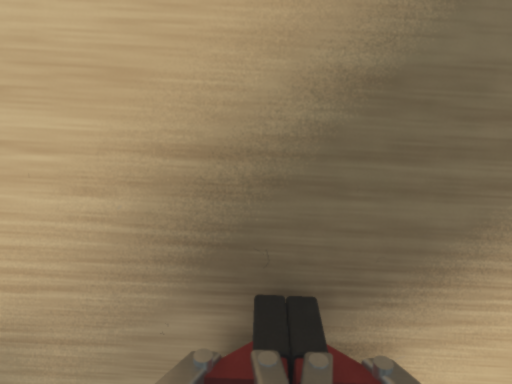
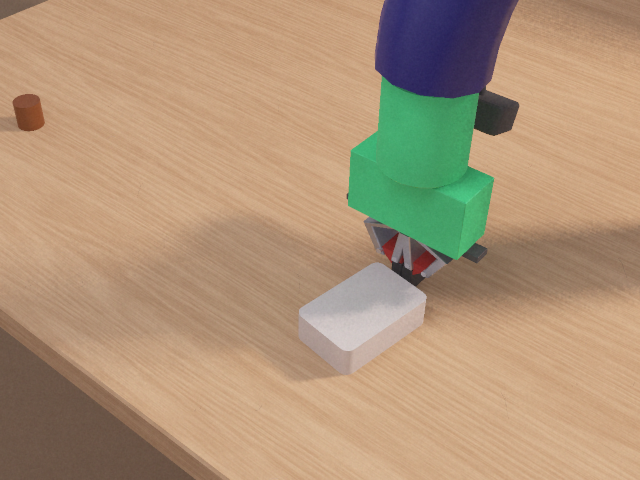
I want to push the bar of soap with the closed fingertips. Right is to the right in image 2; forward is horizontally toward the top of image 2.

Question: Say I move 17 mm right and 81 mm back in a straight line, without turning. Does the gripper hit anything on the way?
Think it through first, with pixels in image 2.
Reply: Path of the gripper's tip: (407, 280) to (439, 356)
Height above the table: 6 mm to 6 mm
After 10 mm, a finger hits the bar of soap at (396, 273).
Answer: Yes
